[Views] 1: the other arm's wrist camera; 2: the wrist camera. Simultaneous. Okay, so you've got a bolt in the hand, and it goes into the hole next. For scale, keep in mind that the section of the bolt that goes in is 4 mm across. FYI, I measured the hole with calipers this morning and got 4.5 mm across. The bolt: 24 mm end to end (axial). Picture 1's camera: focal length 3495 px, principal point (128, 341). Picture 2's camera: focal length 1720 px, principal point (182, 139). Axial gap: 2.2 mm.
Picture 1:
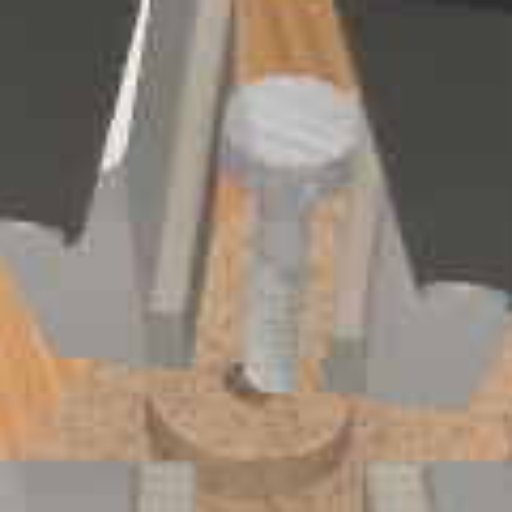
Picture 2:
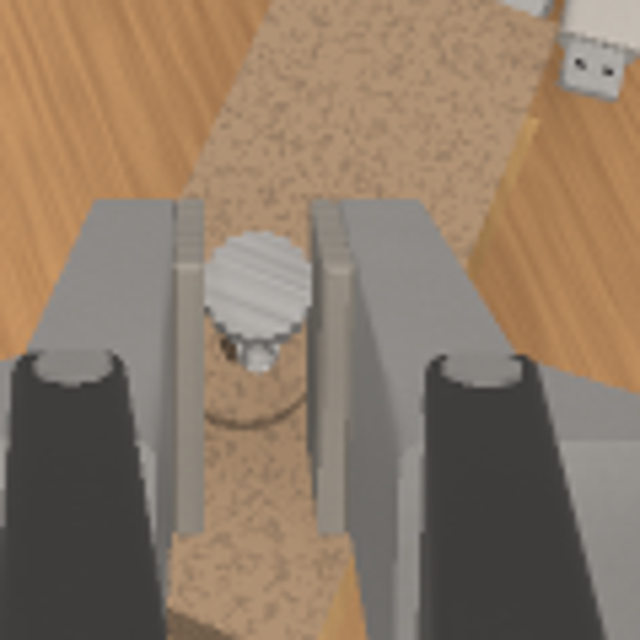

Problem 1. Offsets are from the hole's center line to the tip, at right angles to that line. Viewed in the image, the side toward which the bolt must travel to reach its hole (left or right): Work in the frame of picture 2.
Left
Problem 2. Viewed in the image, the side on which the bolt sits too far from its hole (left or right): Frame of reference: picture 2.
Right
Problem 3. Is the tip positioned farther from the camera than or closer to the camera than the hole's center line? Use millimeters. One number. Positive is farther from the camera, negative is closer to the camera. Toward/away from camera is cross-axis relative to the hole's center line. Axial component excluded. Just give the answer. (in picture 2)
-1
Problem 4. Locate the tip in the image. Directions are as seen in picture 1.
(272, 376)
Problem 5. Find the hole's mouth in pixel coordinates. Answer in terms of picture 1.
(253, 381)
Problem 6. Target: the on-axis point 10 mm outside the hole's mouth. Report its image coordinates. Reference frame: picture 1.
(264, 278)
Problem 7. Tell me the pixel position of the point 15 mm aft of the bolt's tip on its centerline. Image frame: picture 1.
(283, 220)
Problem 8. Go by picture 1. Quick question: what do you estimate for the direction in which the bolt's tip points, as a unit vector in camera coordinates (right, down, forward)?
[-0.03, 0.72, 0.70]
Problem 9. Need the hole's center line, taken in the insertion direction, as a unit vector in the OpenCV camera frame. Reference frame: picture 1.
[-0.05, 0.73, 0.68]
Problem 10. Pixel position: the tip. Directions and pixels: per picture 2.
(258, 353)
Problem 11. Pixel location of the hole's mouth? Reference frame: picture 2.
(243, 344)
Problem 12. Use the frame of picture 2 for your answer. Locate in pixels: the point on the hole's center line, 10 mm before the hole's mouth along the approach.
(245, 315)
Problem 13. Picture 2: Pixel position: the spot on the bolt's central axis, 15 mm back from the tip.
(258, 312)
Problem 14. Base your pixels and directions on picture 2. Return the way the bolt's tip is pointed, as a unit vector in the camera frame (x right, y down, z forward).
[0.04, 0.36, 0.93]
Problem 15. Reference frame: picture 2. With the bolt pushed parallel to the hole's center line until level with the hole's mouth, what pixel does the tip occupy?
(258, 359)
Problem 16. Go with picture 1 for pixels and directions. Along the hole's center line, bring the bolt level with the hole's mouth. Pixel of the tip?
(269, 398)
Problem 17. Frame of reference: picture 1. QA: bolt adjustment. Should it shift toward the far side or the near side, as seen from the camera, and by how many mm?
Far side, 2 mm
